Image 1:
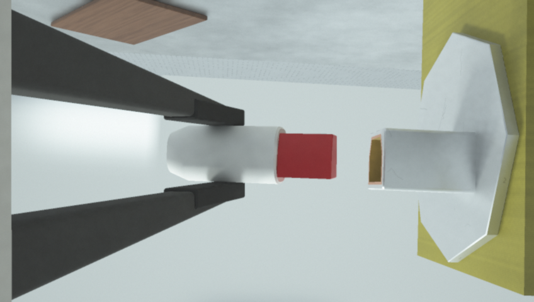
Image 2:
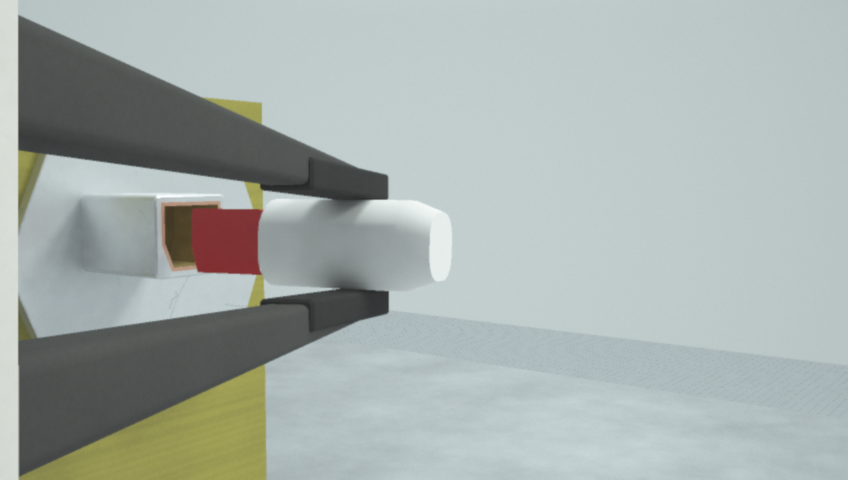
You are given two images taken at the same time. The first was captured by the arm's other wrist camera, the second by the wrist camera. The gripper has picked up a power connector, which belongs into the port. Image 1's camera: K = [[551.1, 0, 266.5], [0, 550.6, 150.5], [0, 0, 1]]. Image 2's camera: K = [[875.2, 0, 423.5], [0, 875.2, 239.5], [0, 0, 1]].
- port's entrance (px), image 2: (192, 235)
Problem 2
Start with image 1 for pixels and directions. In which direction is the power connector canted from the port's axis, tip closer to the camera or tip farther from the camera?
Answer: closer
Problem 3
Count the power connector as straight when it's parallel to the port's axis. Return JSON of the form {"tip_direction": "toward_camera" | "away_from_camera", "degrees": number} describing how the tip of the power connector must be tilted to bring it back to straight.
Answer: {"tip_direction": "away_from_camera", "degrees": 16}
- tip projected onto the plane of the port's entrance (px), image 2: (168, 237)
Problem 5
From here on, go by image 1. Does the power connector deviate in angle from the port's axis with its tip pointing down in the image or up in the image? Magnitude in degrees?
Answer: 1° up
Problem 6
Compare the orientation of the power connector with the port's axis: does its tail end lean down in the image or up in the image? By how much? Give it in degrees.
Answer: 1° down
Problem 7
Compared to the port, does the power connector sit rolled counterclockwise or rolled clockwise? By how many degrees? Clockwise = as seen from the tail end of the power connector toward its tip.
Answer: 3° clockwise
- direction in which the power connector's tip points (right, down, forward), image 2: [-0.94, -0.02, 0.34]
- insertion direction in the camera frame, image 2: [-0.81, -0.04, 0.59]
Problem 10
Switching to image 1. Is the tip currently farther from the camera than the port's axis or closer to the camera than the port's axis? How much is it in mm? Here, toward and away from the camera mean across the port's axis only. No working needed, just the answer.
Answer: 7 mm closer
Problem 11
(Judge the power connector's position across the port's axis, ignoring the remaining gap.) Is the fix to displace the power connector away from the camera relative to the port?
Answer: Yes
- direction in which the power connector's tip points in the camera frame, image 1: [0.97, 0.02, -0.23]
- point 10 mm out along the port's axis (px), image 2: (221, 237)
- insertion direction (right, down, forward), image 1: [1.00, 0.05, 0.05]
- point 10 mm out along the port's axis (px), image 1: (344, 158)
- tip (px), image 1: (334, 156)
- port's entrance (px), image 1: (375, 160)
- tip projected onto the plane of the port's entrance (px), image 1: (381, 158)
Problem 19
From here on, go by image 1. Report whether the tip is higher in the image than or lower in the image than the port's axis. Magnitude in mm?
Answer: 0 mm
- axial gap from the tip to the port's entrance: 14 mm
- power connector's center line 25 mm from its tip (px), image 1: (254, 154)
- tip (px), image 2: (211, 240)
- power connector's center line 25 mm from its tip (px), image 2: (316, 243)
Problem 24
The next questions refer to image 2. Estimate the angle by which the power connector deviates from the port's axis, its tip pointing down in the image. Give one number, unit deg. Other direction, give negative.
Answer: 2
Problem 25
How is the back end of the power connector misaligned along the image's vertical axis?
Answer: Tilted up
